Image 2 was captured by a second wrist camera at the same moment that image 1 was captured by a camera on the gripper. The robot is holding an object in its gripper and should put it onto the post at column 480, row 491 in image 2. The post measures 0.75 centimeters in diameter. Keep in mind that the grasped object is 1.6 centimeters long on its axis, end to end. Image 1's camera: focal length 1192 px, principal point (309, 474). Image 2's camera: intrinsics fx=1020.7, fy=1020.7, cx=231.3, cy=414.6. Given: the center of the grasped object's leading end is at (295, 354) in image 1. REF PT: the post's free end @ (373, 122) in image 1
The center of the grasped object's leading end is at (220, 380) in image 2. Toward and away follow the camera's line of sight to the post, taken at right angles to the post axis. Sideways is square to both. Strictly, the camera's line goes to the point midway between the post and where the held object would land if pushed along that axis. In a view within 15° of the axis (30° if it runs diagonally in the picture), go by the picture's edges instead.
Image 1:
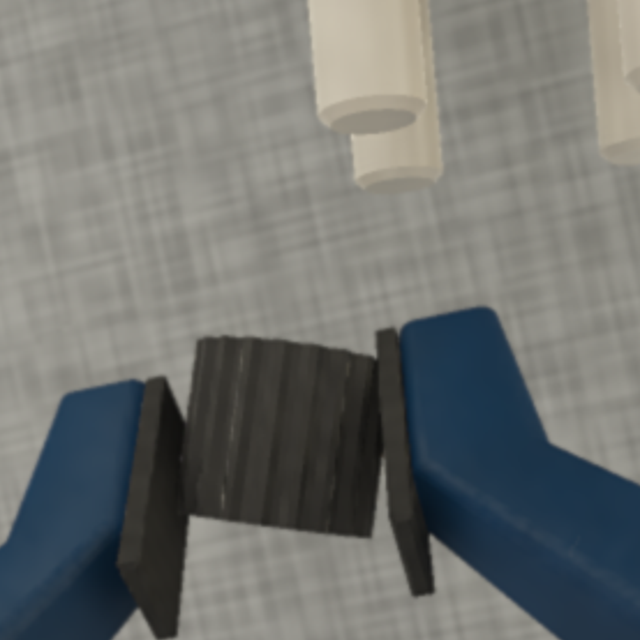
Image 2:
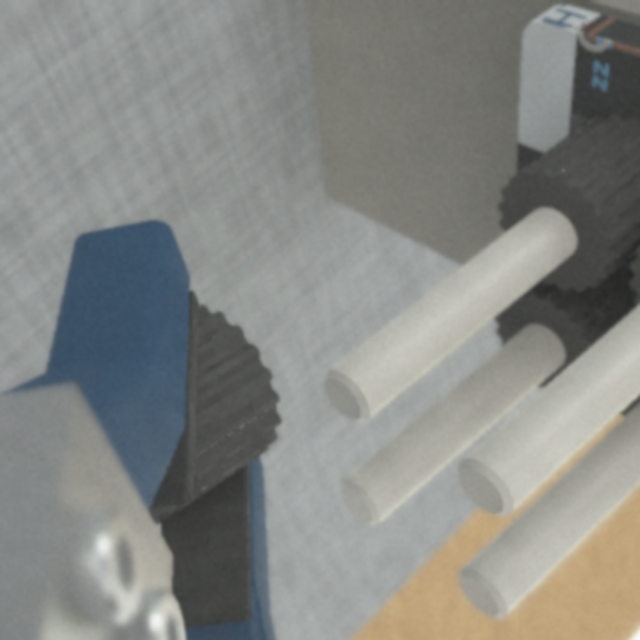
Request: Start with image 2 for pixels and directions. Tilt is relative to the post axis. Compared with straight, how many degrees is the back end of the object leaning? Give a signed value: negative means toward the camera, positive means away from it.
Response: -12°
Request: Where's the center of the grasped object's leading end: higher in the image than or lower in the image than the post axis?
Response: higher
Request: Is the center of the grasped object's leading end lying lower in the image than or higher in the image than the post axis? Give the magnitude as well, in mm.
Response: 26.6 mm higher
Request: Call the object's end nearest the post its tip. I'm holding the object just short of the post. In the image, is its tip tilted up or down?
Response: Down
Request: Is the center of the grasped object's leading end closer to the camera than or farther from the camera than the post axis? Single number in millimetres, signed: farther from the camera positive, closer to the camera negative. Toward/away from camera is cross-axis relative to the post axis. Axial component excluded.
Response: 4.7
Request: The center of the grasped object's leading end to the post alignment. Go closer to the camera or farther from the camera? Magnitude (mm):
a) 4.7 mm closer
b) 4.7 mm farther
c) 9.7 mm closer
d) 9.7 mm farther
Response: a
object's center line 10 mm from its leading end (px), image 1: (281, 463)
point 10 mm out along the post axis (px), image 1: (385, 267)
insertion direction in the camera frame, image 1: [-0.08, -1.00, -0.01]
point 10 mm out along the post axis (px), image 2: (416, 549)
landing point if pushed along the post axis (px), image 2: (308, 316)
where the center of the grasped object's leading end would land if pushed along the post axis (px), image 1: (283, 209)
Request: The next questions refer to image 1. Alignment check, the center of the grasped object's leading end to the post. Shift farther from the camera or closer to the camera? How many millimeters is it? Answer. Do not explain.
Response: 25.9 mm closer
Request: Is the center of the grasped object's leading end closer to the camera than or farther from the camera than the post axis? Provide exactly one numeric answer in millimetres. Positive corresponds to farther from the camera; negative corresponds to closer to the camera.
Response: 25.9
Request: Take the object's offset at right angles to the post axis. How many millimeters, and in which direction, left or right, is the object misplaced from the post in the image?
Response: 7.6 mm, left
